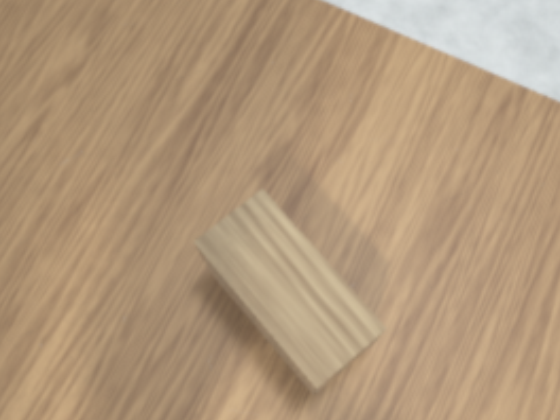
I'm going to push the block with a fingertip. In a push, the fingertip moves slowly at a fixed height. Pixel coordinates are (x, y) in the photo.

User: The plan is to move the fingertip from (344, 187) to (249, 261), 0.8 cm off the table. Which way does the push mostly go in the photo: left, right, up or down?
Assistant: left

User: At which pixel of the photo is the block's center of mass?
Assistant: (289, 297)

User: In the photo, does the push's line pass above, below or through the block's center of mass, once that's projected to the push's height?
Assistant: Above it

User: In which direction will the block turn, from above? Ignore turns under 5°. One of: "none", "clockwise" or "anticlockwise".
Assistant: anticlockwise
